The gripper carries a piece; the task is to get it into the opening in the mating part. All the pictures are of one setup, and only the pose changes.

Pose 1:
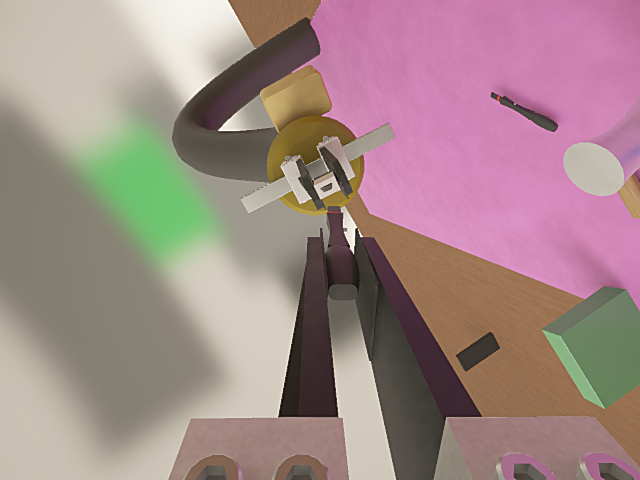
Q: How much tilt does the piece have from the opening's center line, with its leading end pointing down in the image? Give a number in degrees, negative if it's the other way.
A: -2

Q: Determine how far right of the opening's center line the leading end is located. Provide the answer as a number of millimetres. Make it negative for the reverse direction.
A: +2.6
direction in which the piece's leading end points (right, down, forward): [0.02, -0.37, 0.93]

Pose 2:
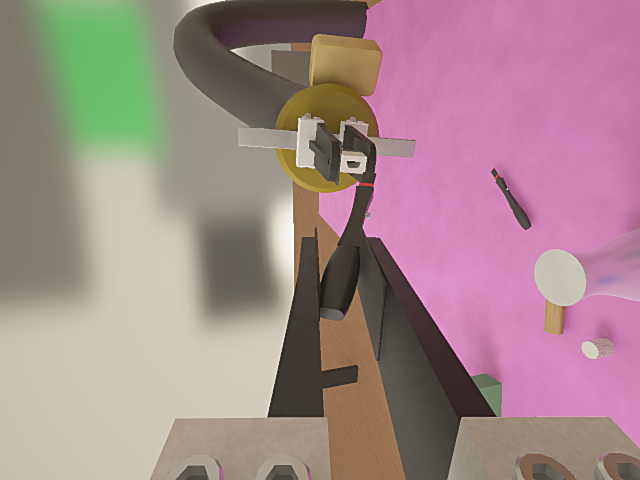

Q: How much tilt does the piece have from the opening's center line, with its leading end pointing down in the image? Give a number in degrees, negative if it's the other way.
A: -18

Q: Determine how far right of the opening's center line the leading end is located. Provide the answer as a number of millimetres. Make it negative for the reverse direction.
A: +5.5
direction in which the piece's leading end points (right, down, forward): [0.25, -0.63, 0.74]

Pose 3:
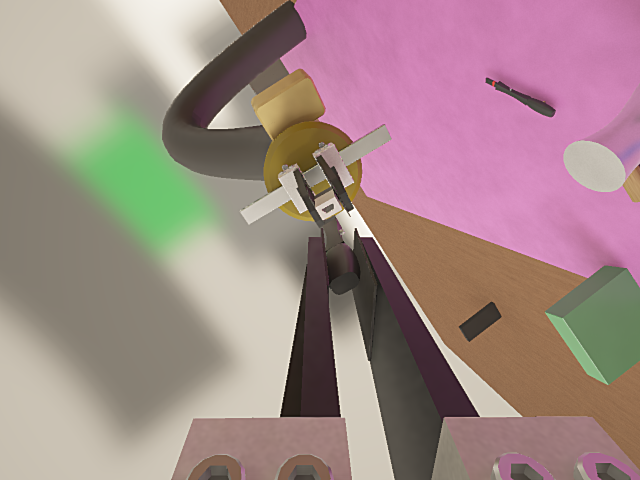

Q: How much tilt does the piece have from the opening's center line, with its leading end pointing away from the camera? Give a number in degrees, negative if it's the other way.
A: +7

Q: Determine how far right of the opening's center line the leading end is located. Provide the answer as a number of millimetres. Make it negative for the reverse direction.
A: -0.3
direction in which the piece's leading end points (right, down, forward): [0.00, -0.27, 0.96]

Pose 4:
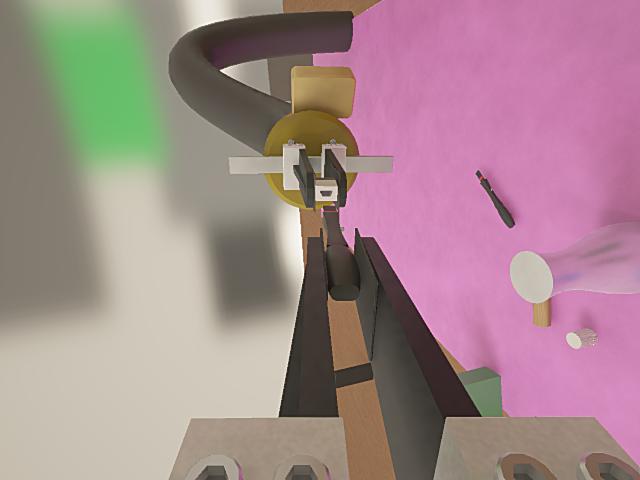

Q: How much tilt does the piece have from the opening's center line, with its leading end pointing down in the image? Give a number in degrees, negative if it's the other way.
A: 0

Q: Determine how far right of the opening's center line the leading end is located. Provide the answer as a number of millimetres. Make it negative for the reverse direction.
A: 0.0
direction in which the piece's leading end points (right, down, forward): [-0.01, -0.38, 0.93]
